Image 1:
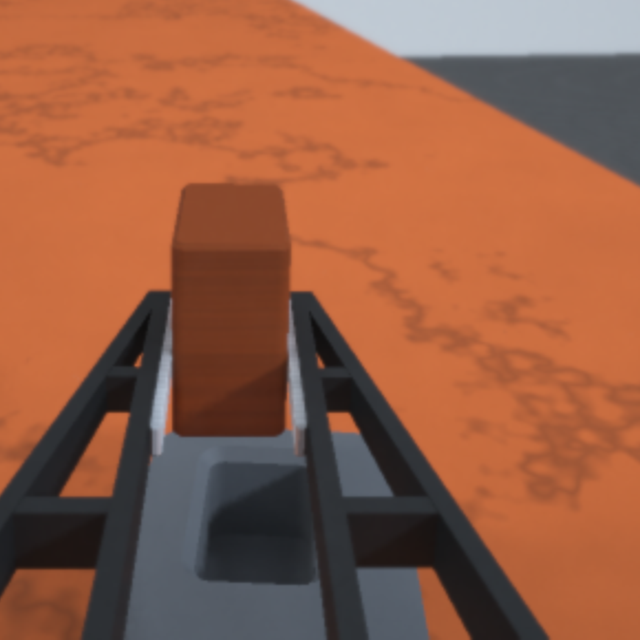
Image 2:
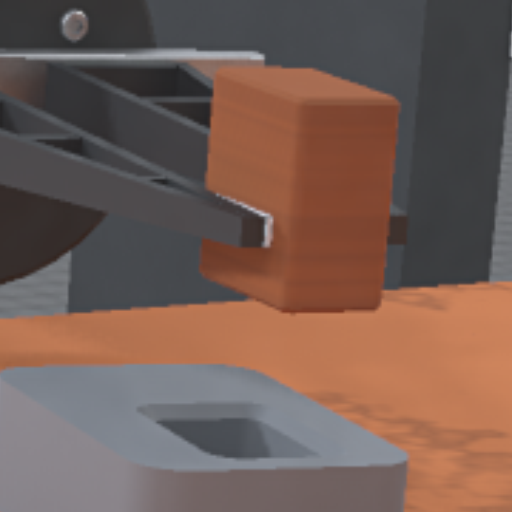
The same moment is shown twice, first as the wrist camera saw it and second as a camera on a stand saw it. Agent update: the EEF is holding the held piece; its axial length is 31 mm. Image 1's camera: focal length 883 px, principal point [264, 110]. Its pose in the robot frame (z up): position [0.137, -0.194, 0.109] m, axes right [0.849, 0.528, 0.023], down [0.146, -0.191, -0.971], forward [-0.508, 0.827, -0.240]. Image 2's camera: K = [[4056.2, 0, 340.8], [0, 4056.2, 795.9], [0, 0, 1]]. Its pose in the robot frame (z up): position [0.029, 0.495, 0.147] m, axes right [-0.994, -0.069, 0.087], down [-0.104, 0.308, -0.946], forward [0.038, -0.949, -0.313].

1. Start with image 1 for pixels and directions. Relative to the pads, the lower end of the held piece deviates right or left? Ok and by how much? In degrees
0 degrees
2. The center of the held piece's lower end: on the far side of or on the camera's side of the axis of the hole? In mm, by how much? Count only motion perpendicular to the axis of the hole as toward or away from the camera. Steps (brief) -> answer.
Image 1: lower end at [229, 389], hole at [258, 507]
Image 2: lower end at [288, 293], hole at [241, 429]
Let g be the gap along the axis, d the offset away from image 1's camera, and s the offset to the right in image 1
s ≈ -5.1 mm
In image 1 it looks 17.3 mm out along the axis: 0.79 g + 0.62 d + 0.01 s = 17.3
In image 2 it looks 20.3 mm out along the axis: 0.97 g - 0.2 d - 0.11 s = 20.3
Solving: g = 20.7 mm, d = 1.6 mm
Answer: Far side, 1.6 mm
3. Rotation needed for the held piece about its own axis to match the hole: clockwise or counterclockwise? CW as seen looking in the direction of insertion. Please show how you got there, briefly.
Across its lower end, its midline runs from [181, 389] to [276, 389]
Matched to the hole, that would run from [182, 387] to [276, 391]
So it's rolled about 4° counterclockwise
Answer: Clockwise
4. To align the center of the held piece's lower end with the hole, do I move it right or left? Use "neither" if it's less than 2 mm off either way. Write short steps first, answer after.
Lower end at [229, 389], hole at [258, 507]
Gap along the axis ≈ 20.7 mm
Pushed straight in, it lands at [227, 500]
Its miss has a component of 30.8 px left
Scale that way ≈ 6.01 px/mm
Offset = 30.8 / 6.01 = 5.1 mm
Answer: Right
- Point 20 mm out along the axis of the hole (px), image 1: [260, 399]
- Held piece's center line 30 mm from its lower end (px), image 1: [232, 214]
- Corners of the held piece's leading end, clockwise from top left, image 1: [186, 349], [273, 349], [280, 437], [176, 437]
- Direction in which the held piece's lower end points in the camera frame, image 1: [-0.02, 0.97, 0.24]
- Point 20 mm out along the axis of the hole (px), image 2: [251, 295]
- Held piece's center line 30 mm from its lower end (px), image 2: [306, 87]
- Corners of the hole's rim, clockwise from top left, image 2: [144, 407], [257, 405], [340, 452], [224, 455]
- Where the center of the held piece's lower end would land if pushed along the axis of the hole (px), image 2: [277, 431]
